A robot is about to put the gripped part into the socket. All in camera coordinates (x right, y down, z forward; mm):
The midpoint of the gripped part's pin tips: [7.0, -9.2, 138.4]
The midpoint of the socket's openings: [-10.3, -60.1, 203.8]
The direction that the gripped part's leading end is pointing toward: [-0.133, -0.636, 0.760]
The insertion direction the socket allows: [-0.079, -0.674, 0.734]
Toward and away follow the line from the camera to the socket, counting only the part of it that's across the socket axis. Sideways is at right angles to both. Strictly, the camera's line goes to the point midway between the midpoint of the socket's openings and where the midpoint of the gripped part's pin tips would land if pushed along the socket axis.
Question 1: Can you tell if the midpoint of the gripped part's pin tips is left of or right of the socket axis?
right

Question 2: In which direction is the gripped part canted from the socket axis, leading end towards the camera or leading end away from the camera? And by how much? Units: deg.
2° away

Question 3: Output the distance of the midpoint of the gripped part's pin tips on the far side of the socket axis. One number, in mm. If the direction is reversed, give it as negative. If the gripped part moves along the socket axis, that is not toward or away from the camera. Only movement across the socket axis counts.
-5.6

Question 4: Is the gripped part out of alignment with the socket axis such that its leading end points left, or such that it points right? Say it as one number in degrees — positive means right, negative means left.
-3
